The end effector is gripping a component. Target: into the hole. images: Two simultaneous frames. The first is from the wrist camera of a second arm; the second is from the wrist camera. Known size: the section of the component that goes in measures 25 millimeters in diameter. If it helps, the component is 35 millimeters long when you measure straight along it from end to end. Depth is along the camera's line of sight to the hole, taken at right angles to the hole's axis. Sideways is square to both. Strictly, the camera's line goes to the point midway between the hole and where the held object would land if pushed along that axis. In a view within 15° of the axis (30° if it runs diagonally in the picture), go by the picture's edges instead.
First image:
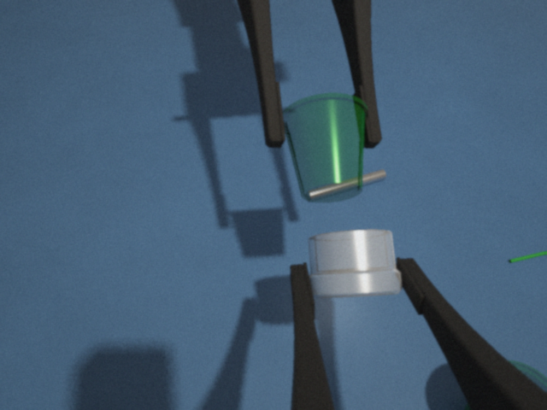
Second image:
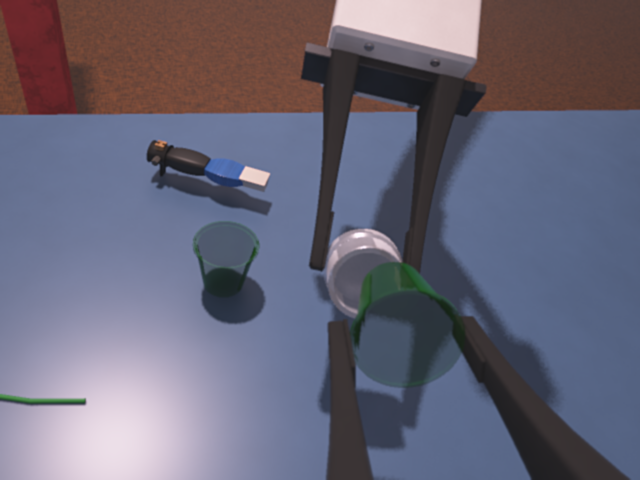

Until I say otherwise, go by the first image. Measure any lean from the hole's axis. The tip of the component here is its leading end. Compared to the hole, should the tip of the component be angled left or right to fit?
Left.
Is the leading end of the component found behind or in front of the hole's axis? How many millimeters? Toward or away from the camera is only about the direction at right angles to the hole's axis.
7.1 mm in front
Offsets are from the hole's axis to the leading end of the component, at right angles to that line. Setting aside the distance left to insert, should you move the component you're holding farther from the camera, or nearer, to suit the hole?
Farther
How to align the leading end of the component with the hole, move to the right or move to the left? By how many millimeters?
5.6 mm right
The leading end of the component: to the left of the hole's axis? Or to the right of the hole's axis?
Left
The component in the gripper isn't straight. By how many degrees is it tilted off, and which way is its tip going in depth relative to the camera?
6°, tip toward the camera
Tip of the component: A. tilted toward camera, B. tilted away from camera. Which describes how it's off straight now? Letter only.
A
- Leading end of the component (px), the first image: [331, 193]
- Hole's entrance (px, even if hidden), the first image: [349, 235]
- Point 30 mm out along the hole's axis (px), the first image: [342, 166]
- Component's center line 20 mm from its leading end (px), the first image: [326, 149]
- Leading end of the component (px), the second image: [392, 290]
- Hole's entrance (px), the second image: [367, 284]
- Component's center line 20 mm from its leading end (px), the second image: [400, 316]
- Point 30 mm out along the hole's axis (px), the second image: [376, 314]
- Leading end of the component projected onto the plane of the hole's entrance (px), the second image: [385, 274]
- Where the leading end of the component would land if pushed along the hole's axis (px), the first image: [335, 234]
